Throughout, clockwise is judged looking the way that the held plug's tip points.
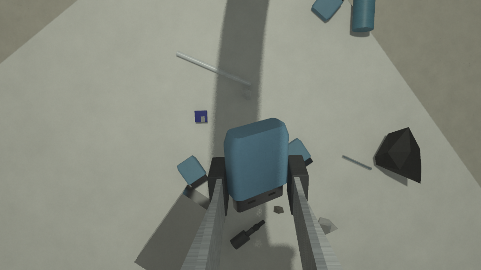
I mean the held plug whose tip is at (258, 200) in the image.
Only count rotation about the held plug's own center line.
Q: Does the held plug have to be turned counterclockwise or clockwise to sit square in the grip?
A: clockwise
